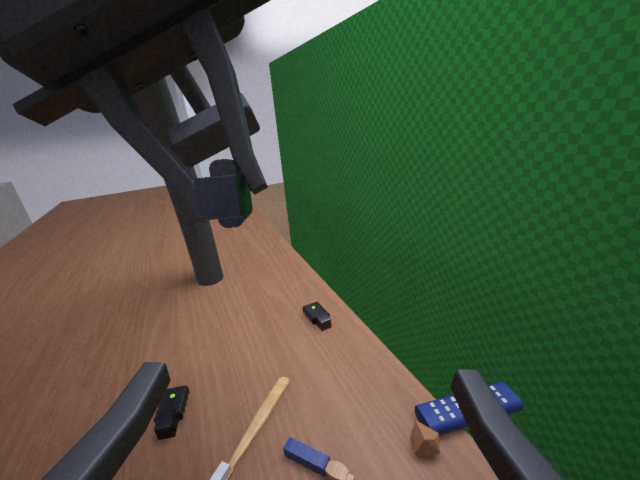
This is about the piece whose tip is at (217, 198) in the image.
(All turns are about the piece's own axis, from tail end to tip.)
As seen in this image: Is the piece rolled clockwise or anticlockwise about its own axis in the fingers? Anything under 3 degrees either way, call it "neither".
Clockwise

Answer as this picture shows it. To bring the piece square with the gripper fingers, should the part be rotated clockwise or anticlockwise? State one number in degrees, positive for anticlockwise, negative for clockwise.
+23

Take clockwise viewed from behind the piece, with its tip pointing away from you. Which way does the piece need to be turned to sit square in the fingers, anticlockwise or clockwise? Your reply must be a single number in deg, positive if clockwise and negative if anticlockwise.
+23

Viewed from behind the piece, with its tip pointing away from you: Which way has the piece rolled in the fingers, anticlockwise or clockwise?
Anticlockwise
